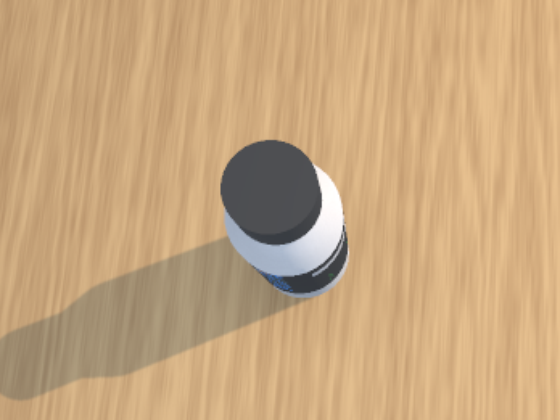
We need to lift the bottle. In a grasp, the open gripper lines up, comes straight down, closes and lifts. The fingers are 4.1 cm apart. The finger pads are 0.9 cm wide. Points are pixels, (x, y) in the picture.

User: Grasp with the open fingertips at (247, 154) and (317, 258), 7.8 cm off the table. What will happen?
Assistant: It's held firmly, and lifts cleanly.
